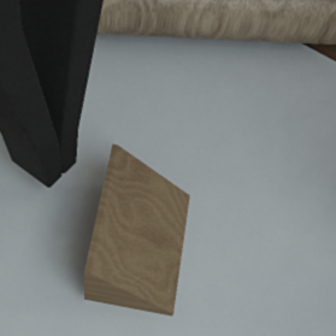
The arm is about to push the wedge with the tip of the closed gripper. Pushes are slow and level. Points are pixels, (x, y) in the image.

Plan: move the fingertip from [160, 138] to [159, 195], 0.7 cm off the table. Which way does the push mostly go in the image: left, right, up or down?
down

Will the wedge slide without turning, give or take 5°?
No
